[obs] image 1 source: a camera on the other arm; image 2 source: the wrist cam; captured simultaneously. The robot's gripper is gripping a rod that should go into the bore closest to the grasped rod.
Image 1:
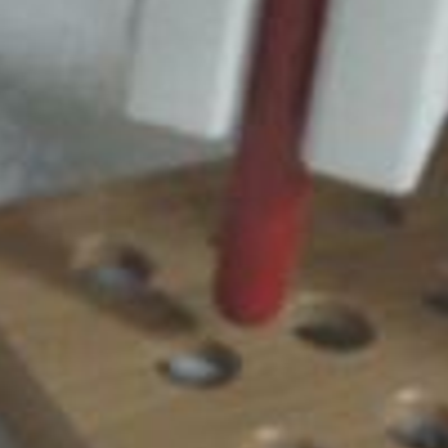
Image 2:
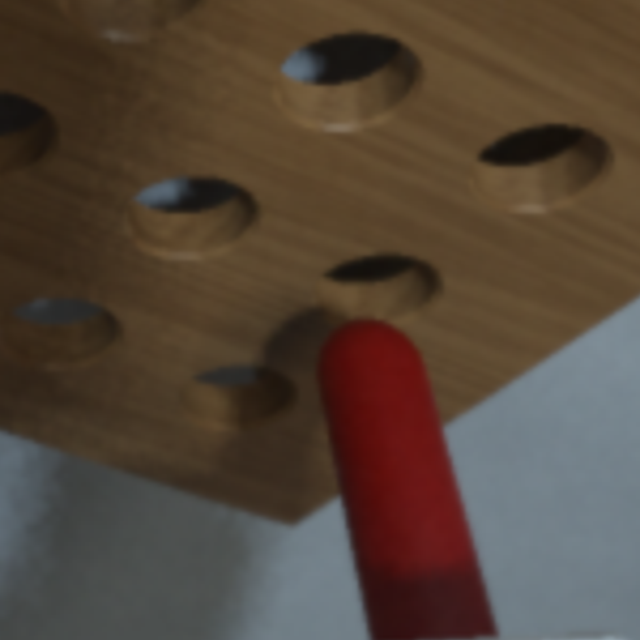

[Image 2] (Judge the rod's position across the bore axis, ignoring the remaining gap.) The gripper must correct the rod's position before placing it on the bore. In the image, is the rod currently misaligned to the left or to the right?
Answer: To the left
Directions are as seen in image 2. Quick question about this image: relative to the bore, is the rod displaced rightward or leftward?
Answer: It's displaced leftward.
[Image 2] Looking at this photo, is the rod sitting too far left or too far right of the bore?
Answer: It's sitting too far left.
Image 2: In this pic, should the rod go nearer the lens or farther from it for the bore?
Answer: Farther
